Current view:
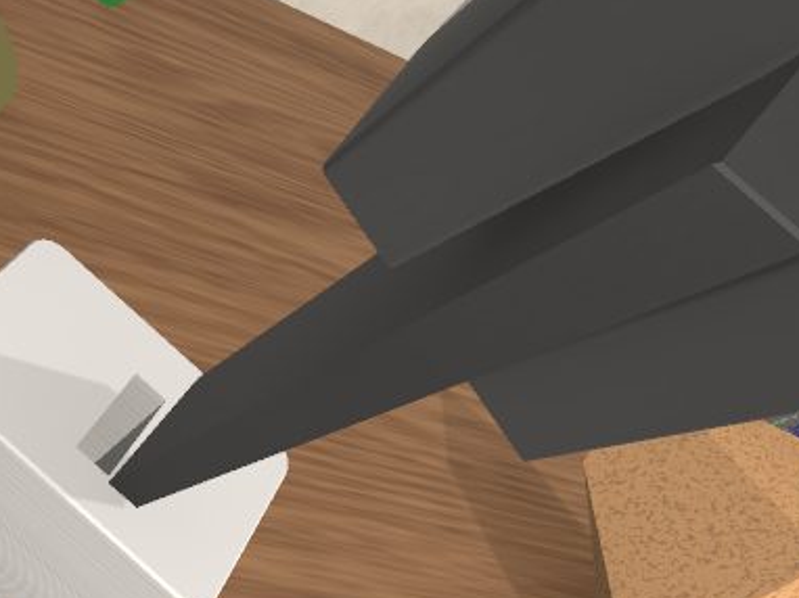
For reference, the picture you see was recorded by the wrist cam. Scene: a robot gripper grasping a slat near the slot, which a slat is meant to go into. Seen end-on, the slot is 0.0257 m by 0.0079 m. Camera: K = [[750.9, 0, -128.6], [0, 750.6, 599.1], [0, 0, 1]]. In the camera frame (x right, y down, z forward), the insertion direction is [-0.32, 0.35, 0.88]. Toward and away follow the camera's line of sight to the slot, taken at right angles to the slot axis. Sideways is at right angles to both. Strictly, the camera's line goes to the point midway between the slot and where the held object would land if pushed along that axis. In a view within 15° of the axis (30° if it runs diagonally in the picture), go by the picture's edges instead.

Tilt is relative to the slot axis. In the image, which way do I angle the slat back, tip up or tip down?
Tip down
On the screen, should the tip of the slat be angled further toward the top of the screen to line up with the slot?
No
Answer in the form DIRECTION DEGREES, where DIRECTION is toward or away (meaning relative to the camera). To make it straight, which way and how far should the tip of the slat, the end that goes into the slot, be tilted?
toward 26.7
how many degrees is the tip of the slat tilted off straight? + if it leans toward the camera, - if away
-26.7°
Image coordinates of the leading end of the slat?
[166, 443]
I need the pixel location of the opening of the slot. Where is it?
[122, 422]
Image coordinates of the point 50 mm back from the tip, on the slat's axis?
[355, 338]
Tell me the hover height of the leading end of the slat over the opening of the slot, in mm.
7.0 mm
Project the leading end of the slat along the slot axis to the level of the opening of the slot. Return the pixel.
[141, 463]
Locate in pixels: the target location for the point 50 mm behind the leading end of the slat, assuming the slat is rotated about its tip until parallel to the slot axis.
[451, 213]
